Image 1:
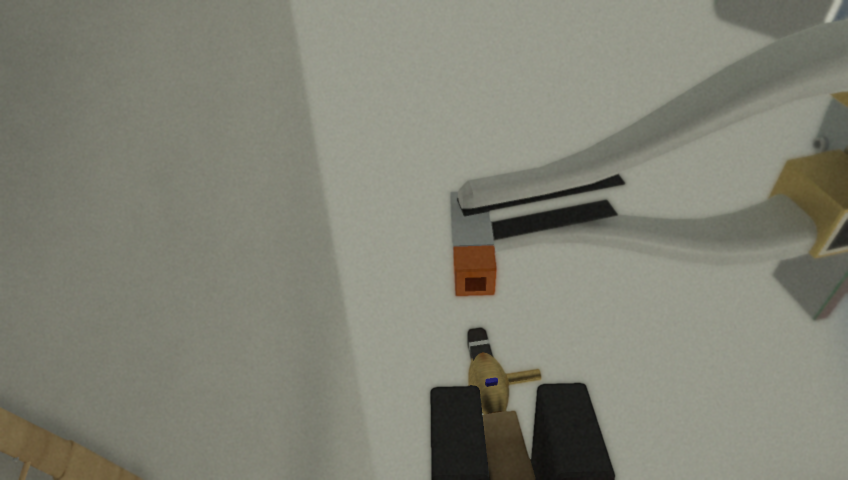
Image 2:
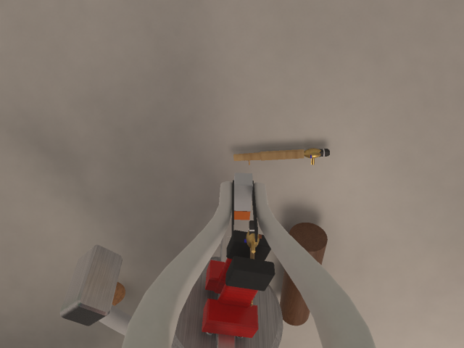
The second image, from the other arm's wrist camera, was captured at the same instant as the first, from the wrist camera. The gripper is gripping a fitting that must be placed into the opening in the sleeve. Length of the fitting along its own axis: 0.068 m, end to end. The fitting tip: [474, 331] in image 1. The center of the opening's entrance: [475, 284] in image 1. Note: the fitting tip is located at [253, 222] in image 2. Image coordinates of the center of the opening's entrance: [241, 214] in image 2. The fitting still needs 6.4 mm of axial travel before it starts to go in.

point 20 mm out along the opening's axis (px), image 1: [484, 373]
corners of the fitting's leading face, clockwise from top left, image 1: [468, 328], [481, 326], [481, 333], [468, 335]
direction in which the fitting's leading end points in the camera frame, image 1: [-0.15, -0.72, 0.67]
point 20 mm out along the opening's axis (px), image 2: [239, 238]
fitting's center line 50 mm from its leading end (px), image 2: [251, 285]
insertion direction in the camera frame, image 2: [0.03, -0.74, -0.67]
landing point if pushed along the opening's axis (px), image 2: [254, 213]
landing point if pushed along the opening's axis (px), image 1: [472, 305]

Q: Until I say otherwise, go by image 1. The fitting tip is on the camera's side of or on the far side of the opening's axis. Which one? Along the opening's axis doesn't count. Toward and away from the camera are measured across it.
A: far side

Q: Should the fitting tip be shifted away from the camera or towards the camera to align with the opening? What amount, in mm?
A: towards, 6 mm

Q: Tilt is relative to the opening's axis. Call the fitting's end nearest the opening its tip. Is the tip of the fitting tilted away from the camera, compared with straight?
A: No

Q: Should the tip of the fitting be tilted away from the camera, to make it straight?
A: Yes

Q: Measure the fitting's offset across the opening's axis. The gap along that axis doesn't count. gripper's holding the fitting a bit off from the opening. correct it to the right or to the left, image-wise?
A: to the right

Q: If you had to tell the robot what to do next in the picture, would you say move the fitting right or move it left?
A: I'd say move it right.

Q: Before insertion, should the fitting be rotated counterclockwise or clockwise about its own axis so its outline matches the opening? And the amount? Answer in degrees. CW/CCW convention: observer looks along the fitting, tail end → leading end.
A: 0°

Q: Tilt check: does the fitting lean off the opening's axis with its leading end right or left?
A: left

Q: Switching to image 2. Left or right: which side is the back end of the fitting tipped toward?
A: Right

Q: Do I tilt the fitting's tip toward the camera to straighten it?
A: Yes.

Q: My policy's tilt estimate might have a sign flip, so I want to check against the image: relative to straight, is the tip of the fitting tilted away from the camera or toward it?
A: The tip is tilted away from the camera.
